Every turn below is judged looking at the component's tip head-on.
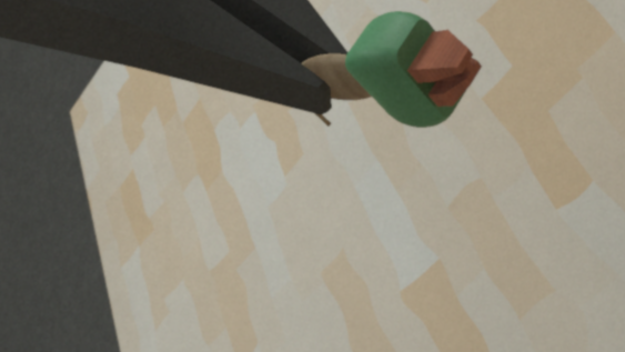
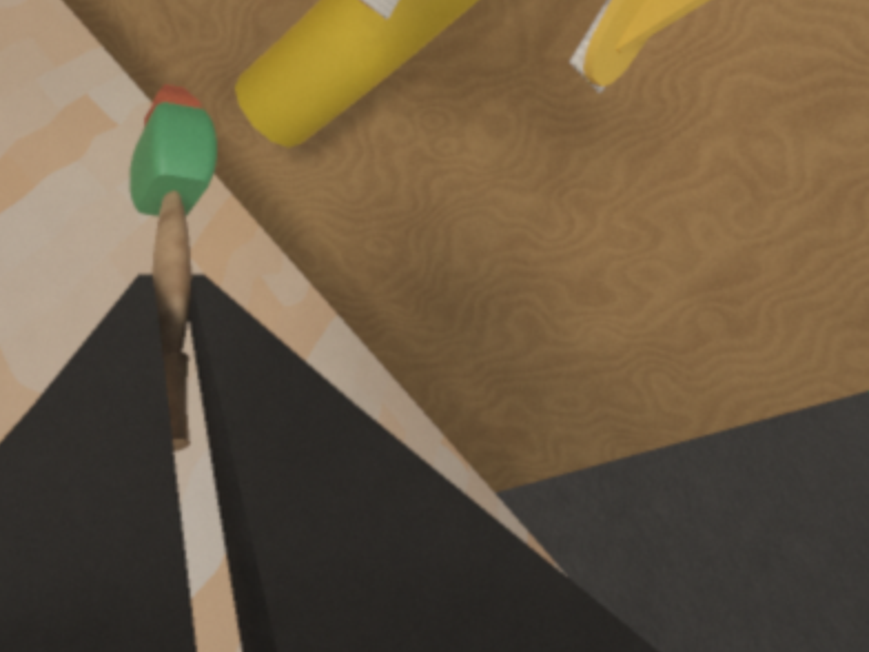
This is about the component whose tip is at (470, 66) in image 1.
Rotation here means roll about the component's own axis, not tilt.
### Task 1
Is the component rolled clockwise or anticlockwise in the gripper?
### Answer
anticlockwise
